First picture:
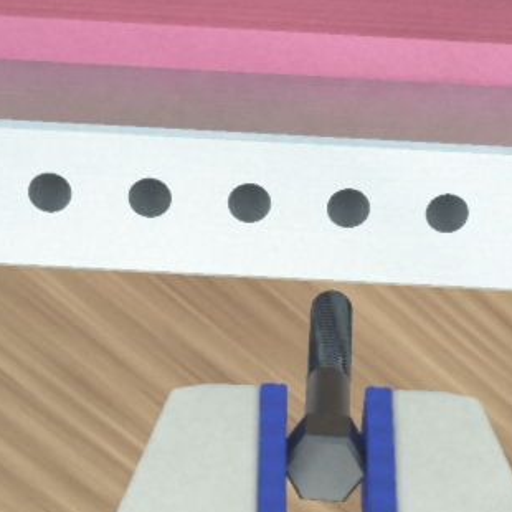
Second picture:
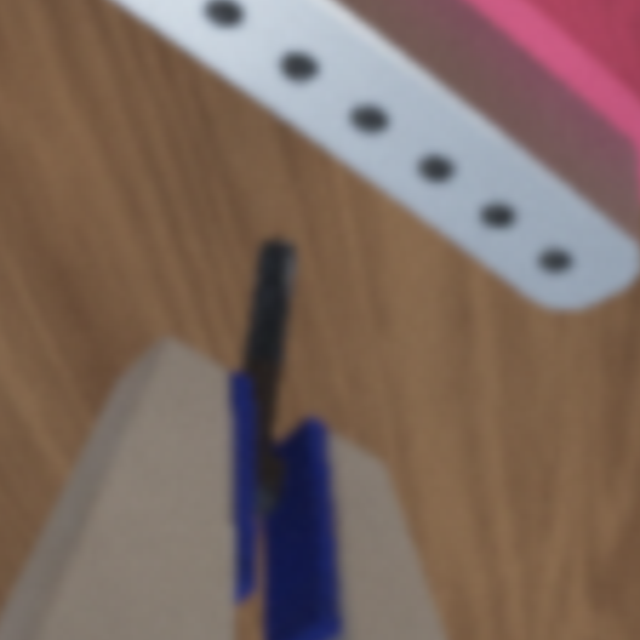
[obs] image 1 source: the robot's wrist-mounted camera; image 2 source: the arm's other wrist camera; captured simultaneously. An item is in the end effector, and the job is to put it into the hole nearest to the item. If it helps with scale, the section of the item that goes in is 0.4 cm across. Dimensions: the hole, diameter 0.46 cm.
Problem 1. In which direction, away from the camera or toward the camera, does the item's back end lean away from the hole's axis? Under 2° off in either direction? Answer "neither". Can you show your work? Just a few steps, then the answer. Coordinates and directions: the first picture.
Tip at x=331, y=307
20 mm back along its center line: x=326, y=419
If it were straight, that would be at x=337, y=417
The difference has a component of 0.8 px away from the camera
At about 10.08 px/mm, that's 0.8 / 10.08 = 0.1 mm
Its back end leans asin(0.1 / 20) = 0° that way
=> neither
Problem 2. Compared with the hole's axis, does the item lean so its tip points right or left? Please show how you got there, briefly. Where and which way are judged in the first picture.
Tip at x=331, y=307
20 mm back along its center line: x=326, y=419
If it were straight, that would be at x=337, y=417
The difference has a component of 11.0 px left
At about 11.79 px/mm, that's 11.0 / 11.79 = 0.9 mm
Its back end leans asin(0.9 / 20) = 3° that way, so its tip points right
=> right
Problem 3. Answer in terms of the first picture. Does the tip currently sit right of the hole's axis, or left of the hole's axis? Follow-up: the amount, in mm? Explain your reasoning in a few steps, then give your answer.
Tip at x=331, y=307, hole at x=348, y=208
Gap along the axis ≈ 24.2 mm
Pushed straight in, it lands at x=325, y=200
Its miss has a component of 22.5 px left
Scale that way ≈ 9.45 px/mm
Offset = 22.5 / 9.45 = 2.4 mm
=> left, 2.4 mm
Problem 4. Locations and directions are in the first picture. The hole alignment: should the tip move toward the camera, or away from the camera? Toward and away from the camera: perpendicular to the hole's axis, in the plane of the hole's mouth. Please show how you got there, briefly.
The first picture: tip at x=331, y=307, hole at x=348, y=208
The second picture: tip at x=278, y=249, hole at x=298, y=67
Let g be the gap along the axis, d the offset away from the first picture's camera, and s the offset to the right in the first picture
s ≈ -2.4 mm
In the first picture it looks 9.2 mm out along the axis: 0.42 g + 0.91 d + 0.01 s = 9.2
In the second picture it looks 17.9 mm out along the axis: 0.68 g - 0.67 d - 0.3 s = 17.9
Solving: g = 24.2 mm, d = -1.0 mm
=> away
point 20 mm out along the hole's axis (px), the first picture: x=355, y=295
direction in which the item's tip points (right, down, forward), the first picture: [0.03, -0.49, 0.87]
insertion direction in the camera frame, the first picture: [-0.01, -0.48, 0.88]
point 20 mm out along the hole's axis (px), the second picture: x=270, y=202
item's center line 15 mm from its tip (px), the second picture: x=260, y=376
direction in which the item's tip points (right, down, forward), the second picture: [0.15, -0.78, 0.61]
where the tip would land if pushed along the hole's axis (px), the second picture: x=311, y=83
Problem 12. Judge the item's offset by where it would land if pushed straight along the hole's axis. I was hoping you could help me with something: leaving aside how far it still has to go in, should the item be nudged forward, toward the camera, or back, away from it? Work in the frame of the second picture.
forward
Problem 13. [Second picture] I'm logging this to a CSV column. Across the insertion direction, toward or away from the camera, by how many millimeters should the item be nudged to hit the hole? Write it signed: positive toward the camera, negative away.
2.0
